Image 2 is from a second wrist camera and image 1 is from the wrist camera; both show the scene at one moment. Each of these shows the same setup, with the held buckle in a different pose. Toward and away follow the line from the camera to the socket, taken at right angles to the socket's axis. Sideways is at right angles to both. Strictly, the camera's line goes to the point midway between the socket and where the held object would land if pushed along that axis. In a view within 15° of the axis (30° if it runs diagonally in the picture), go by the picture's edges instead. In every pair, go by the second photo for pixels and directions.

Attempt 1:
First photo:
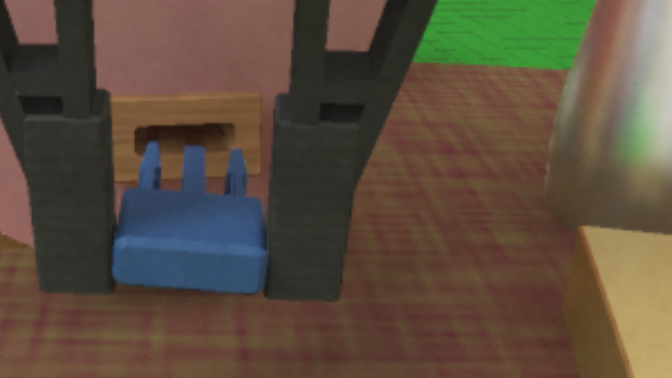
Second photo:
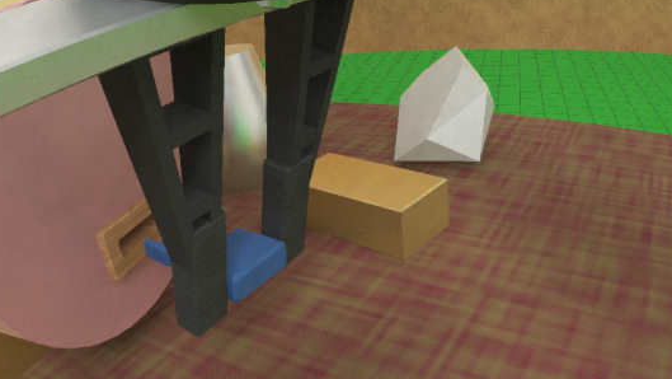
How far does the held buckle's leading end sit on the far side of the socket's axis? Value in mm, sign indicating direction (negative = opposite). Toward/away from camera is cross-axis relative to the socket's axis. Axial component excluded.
-0.1

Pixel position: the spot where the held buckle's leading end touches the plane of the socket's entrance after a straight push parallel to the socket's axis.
(138, 234)

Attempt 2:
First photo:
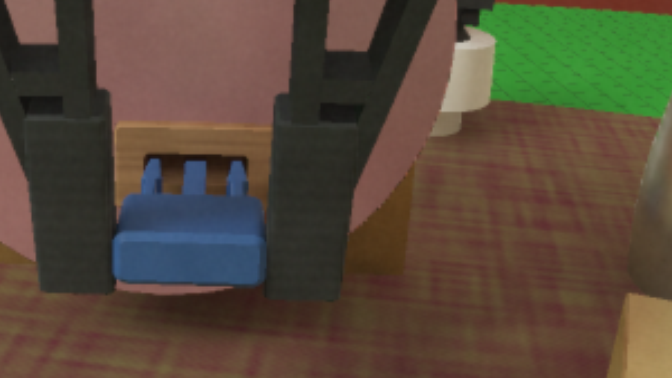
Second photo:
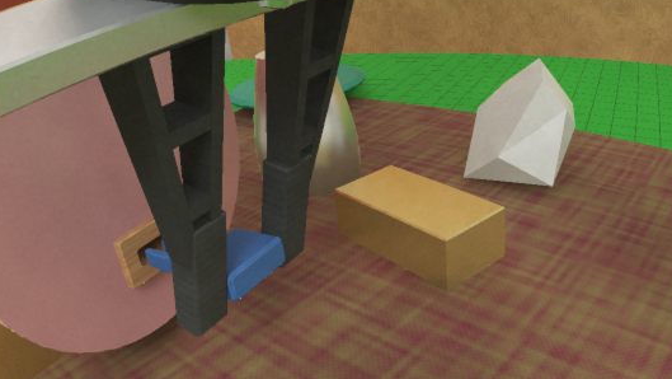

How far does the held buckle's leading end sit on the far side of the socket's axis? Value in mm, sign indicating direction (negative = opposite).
0.0

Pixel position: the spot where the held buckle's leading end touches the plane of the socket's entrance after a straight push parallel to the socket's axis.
(161, 243)

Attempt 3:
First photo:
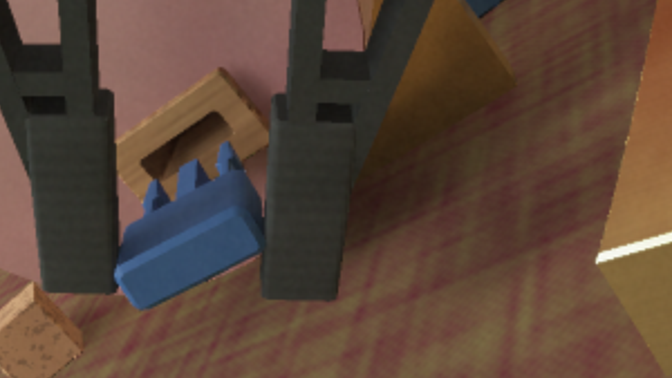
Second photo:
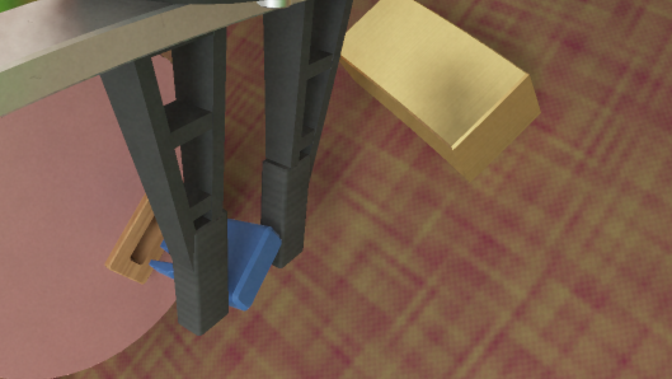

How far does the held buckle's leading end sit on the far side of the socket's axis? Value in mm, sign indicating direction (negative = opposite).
+3.6

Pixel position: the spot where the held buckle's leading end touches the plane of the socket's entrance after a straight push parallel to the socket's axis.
(159, 240)

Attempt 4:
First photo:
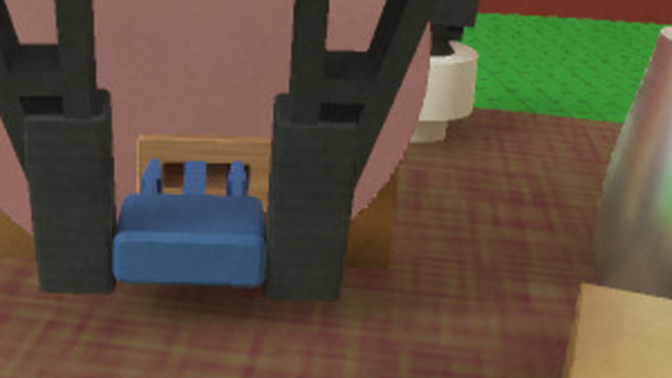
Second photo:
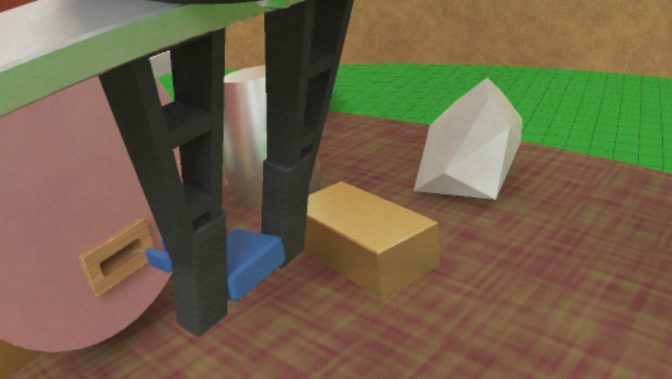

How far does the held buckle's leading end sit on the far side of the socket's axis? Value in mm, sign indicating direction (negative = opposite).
-8.4

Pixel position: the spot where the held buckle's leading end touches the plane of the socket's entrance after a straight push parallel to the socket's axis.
(107, 229)

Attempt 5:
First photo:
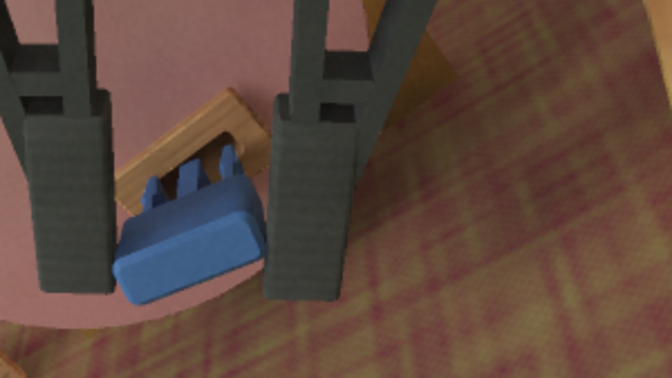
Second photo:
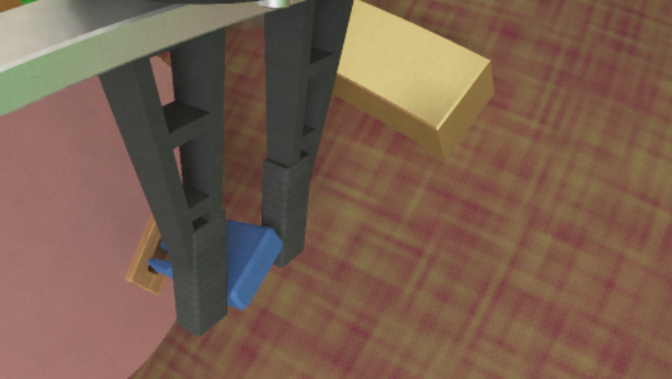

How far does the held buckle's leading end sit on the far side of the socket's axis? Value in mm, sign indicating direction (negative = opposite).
+0.1

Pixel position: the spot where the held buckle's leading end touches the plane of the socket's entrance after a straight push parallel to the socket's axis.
(164, 244)
